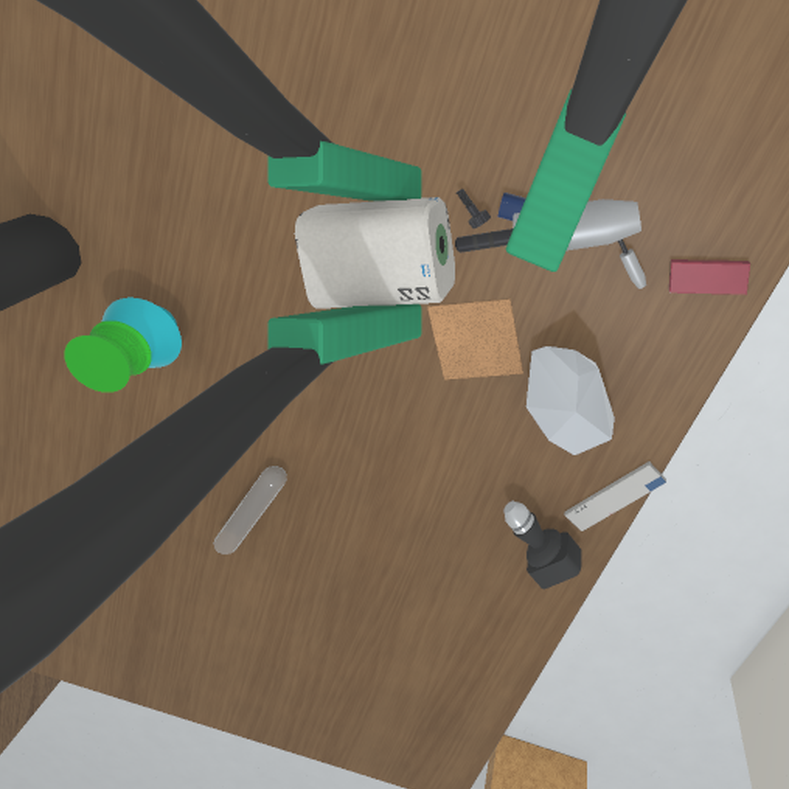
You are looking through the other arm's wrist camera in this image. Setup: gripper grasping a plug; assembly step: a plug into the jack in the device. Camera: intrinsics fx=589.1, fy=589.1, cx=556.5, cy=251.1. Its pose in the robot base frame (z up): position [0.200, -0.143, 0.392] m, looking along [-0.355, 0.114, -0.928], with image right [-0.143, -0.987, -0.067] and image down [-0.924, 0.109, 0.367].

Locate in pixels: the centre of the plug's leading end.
[456, 245]
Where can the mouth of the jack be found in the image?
[441, 244]
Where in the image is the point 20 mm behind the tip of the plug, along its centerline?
[545, 231]
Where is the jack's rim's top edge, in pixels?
[441, 235]
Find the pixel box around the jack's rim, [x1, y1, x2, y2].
[439, 235, 444, 254]
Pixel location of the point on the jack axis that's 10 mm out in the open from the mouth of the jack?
[487, 242]
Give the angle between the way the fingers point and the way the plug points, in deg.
57
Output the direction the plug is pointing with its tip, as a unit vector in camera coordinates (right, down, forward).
[-0.98, 0.15, 0.12]
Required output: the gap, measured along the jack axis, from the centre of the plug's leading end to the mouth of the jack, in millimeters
2
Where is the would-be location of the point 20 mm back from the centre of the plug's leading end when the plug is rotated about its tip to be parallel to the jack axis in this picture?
[546, 240]
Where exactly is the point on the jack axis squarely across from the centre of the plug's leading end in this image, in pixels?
[451, 244]
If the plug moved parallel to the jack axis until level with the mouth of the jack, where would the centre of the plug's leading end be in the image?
[447, 245]
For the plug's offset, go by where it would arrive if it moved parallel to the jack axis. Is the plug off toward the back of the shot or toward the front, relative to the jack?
Toward the back
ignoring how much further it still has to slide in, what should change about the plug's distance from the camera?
make it closer
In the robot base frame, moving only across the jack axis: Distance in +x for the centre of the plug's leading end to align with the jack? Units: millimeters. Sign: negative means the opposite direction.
2
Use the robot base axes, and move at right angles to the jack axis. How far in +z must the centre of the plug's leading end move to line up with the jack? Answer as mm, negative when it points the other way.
4
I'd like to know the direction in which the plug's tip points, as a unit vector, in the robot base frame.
[-0.04, 1.00, 0.01]
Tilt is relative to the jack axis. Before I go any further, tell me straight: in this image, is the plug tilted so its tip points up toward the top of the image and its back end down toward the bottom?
No
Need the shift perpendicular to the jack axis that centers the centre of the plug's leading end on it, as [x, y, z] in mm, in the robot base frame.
[1.8, -0.1, 4.1]
